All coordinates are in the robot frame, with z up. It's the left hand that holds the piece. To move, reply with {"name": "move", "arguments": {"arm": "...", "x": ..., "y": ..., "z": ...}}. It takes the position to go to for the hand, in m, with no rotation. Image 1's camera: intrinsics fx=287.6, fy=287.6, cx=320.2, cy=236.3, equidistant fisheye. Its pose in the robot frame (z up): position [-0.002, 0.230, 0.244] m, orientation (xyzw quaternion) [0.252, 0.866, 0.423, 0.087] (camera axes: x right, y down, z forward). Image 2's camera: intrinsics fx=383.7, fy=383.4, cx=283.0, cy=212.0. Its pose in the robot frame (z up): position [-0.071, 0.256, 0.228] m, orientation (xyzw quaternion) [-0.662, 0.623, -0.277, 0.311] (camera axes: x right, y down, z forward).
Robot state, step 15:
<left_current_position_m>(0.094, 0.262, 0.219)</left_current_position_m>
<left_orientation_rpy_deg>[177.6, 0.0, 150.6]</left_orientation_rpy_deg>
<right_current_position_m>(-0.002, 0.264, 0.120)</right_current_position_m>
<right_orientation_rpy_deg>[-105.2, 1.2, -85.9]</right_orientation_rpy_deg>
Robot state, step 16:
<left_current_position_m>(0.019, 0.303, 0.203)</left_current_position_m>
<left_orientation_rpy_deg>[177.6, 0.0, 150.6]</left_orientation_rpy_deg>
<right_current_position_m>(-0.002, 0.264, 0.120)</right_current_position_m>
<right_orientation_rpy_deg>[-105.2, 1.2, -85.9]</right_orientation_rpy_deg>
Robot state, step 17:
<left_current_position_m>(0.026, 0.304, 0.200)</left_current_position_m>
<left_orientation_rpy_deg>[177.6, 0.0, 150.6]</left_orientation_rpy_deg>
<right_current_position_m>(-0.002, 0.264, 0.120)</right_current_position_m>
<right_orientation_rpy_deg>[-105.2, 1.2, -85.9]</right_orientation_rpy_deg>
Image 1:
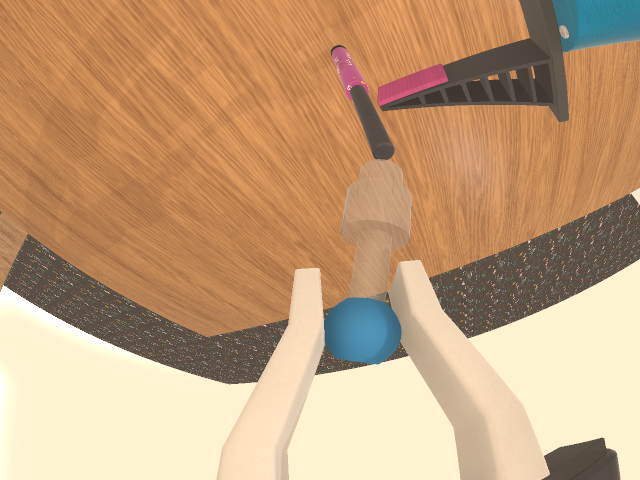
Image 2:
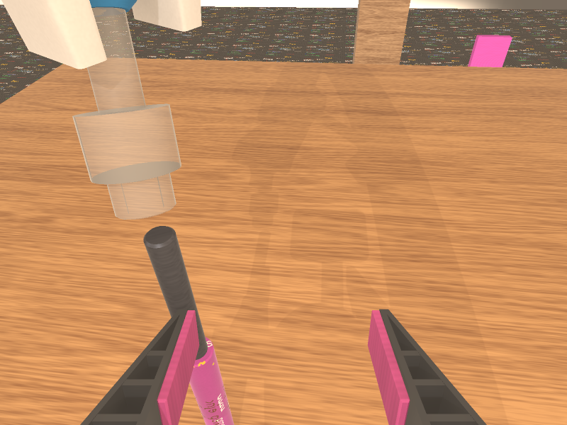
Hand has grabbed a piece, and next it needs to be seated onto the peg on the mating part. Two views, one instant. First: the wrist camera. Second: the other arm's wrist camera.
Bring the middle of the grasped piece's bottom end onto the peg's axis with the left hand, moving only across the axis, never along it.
{"name": "move", "arguments": {"arm": "left", "x": 0.022, "y": 0.300, "z": 0.200}}

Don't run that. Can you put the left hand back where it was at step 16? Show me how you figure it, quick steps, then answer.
Now at (0.026, 0.304, 0.200)
Move by (-0.007, -0.001, 0.003)
x: 0.026 - 0.007 = 0.019
y: 0.304 - 0.001 = 0.303
z: 0.200 + 0.003 = 0.203
Answer: {"name": "move", "arguments": {"arm": "left", "x": 0.019, "y": 0.303, "z": 0.203}}

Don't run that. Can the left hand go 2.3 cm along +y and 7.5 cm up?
{"name": "move", "arguments": {"arm": "left", "x": 0.026, "y": 0.327, "z": 0.275}}
